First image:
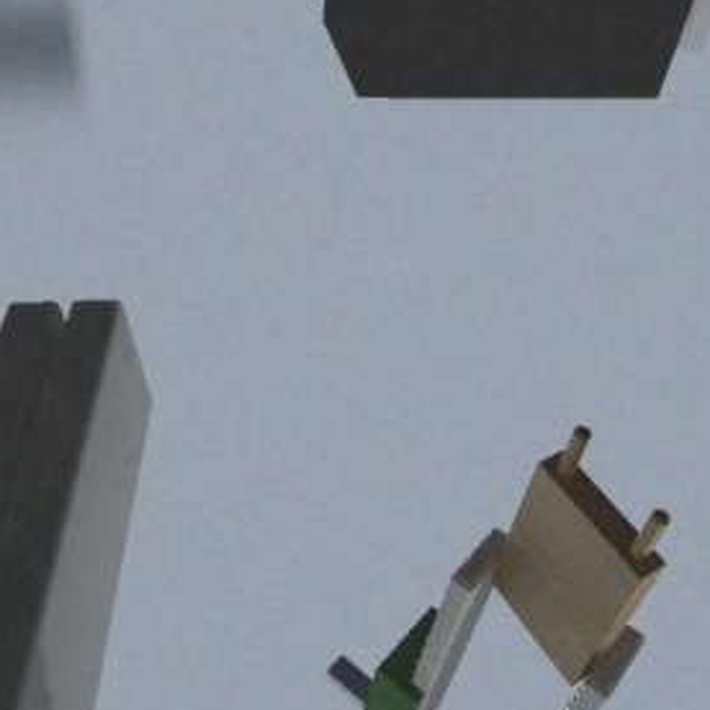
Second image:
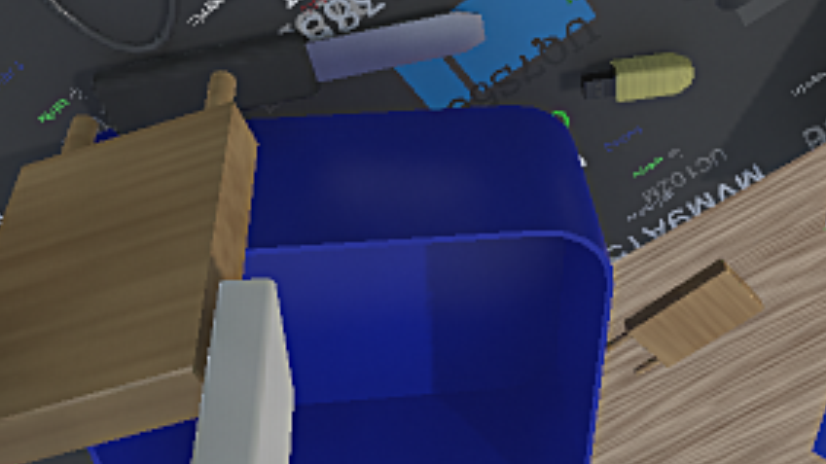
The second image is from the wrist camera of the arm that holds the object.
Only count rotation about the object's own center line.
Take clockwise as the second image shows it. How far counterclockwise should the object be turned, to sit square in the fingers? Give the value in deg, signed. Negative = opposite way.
-18
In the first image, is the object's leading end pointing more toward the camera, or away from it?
Toward
